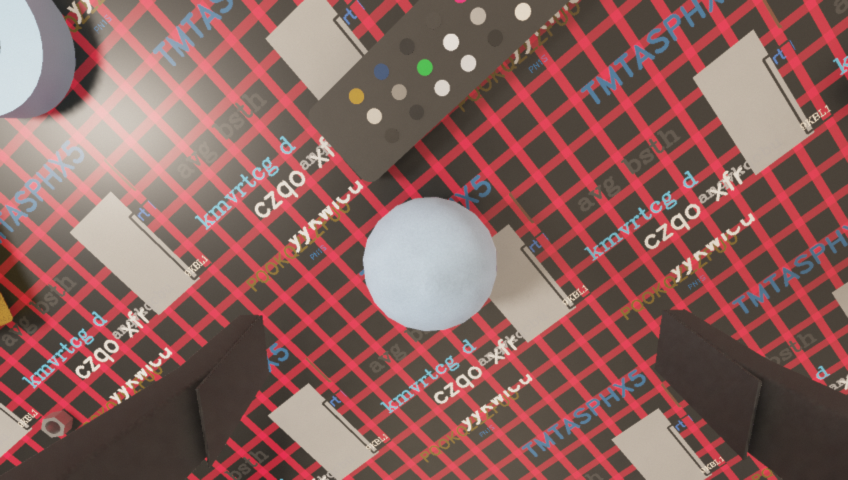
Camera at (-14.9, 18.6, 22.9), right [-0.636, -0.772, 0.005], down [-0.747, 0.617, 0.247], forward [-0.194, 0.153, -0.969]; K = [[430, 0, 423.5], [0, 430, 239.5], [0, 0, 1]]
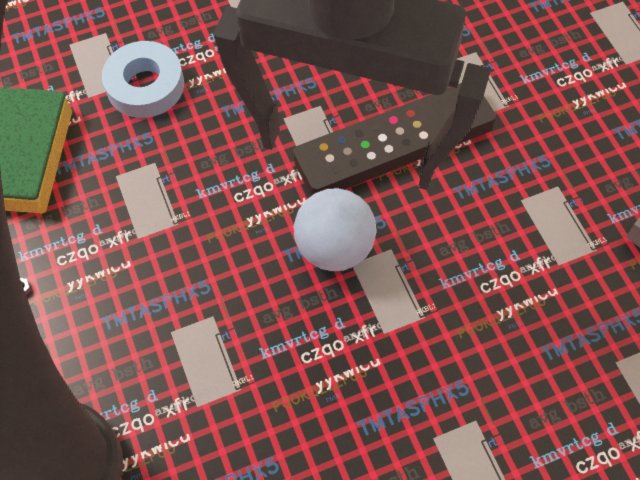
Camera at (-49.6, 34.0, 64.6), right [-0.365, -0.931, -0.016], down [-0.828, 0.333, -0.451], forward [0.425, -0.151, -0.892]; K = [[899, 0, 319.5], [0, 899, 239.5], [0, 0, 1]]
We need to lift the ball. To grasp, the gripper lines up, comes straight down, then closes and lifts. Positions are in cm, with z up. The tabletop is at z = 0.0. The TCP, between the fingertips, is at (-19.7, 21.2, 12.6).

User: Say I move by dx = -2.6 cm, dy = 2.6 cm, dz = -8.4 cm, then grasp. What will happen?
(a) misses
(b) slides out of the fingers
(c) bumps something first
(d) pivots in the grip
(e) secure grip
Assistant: b

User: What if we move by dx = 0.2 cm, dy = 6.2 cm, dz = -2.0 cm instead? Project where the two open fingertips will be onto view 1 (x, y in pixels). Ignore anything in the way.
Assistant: (149, 421) and (462, 417)

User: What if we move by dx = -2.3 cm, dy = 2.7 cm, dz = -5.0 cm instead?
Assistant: (303, 363) and (563, 360)

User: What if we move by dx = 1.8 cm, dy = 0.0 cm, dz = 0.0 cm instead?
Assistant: (215, 294) and (620, 289)

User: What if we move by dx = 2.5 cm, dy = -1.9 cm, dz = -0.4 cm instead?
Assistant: (255, 224) and (661, 219)

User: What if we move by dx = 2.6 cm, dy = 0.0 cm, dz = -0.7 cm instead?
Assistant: (206, 264) and (593, 259)

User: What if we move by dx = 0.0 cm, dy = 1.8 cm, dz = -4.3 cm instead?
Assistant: (271, 317) and (553, 313)

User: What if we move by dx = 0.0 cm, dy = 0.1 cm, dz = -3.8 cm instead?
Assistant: (302, 293) and (598, 289)
